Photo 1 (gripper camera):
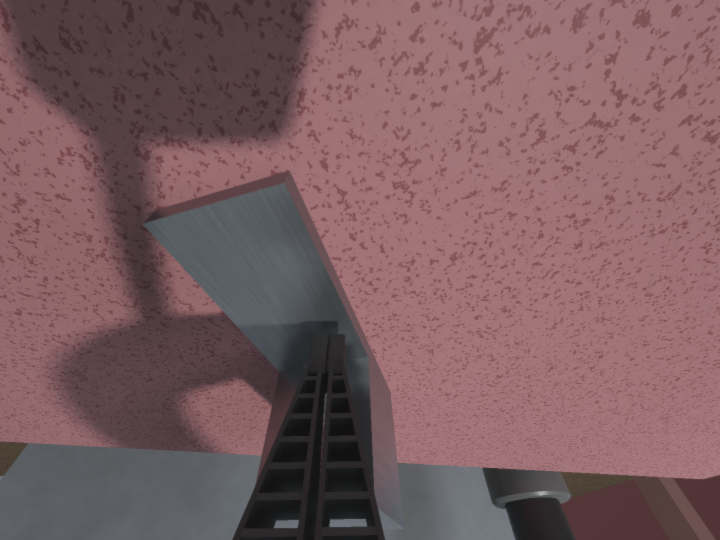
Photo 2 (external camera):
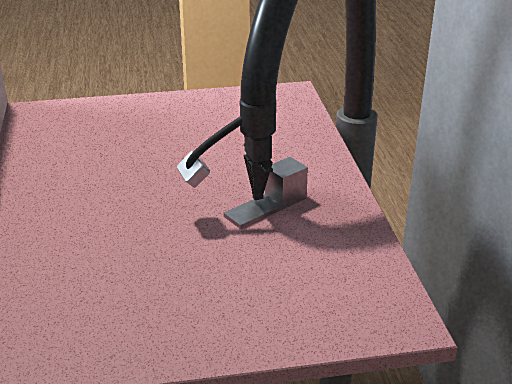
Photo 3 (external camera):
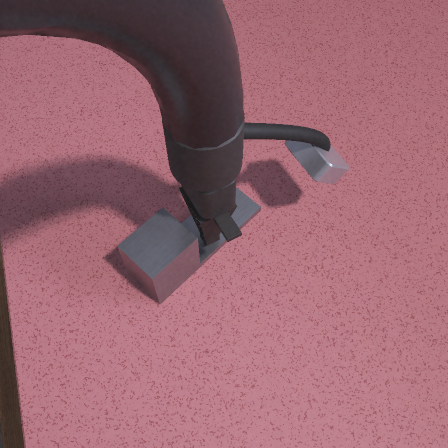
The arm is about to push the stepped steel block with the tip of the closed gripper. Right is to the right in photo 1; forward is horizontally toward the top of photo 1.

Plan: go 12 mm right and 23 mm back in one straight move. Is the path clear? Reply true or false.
false
